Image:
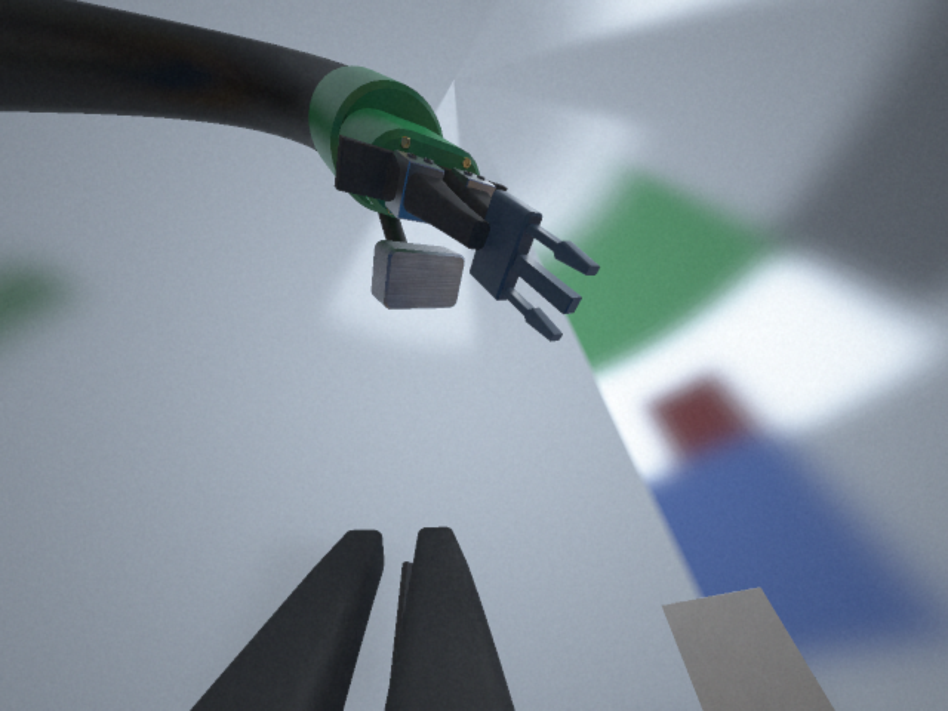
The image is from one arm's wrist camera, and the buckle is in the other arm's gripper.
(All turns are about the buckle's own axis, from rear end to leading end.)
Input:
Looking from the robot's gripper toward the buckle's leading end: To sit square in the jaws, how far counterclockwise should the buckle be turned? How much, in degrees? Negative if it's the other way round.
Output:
4
